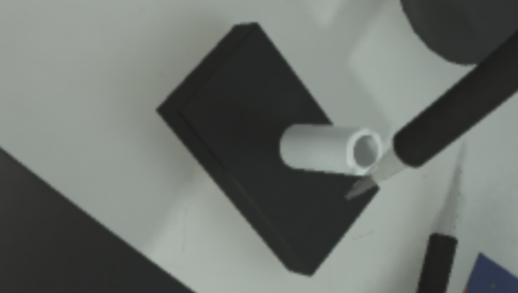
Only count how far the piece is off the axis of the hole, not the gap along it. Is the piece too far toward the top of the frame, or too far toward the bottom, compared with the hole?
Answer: Too far toward the bottom

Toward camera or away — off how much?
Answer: 6.6 mm toward the camera.

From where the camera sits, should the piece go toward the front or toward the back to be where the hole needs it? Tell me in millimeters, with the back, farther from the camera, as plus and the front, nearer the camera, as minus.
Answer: +6.6 mm

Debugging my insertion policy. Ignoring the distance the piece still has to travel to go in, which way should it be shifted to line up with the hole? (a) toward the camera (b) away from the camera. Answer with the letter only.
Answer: b

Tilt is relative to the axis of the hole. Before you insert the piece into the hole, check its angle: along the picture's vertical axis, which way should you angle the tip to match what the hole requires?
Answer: Up

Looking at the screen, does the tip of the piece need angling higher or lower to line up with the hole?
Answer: Higher
